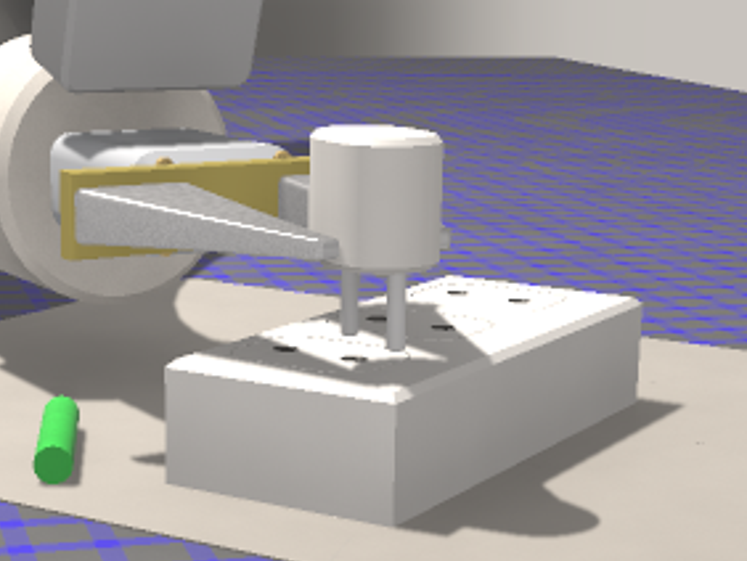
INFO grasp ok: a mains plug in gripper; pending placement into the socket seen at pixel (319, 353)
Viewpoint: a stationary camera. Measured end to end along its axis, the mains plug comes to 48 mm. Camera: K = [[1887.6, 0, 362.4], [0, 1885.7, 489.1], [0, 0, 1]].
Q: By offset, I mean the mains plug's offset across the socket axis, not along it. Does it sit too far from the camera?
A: No.
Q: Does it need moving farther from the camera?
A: Yes.
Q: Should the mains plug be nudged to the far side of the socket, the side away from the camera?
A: Yes
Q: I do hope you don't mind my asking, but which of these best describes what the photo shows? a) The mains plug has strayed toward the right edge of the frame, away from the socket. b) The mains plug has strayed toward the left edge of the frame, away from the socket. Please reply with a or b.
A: a
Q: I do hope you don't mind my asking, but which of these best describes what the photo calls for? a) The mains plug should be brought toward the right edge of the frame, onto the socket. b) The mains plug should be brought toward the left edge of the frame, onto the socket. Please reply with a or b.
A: b
